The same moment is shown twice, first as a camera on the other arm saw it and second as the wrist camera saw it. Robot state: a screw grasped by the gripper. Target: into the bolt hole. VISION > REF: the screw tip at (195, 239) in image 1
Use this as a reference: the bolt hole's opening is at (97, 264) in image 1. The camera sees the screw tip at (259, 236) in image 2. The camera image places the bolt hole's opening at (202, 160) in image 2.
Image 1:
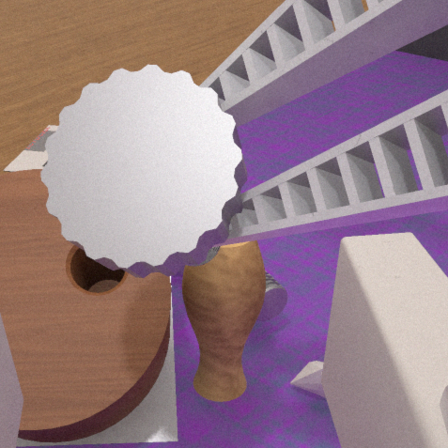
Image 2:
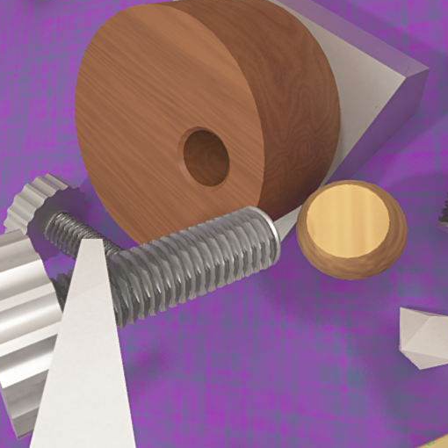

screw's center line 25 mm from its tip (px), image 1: (182, 223)
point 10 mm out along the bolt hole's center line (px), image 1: (95, 255)
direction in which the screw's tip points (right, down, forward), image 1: [0.24, 0.06, 0.97]
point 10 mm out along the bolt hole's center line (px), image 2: (183, 167)
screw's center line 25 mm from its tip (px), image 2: (190, 262)
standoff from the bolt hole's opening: 13 mm
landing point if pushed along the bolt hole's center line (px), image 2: (283, 221)
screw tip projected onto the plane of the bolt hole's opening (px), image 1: (193, 253)
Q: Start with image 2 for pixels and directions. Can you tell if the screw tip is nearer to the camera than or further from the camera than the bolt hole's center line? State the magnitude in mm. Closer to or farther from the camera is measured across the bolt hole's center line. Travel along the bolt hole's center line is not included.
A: 19 mm nearer
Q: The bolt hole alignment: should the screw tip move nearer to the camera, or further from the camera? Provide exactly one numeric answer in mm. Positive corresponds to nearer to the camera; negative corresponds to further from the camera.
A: -19
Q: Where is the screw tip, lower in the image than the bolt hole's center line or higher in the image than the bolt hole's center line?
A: lower
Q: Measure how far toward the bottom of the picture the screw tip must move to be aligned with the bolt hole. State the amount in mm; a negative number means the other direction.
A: -31
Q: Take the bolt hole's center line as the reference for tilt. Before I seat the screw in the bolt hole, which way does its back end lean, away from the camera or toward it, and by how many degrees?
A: Away from the camera, by 14.2 degrees.
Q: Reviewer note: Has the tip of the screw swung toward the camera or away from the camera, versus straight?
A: The tip has swung 14.2° toward the camera.
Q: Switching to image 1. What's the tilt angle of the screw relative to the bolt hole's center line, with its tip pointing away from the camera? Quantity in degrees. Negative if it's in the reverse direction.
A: 9.4
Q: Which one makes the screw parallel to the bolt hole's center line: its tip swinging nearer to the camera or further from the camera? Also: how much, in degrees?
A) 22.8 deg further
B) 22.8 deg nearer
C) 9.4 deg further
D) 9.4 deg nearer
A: D
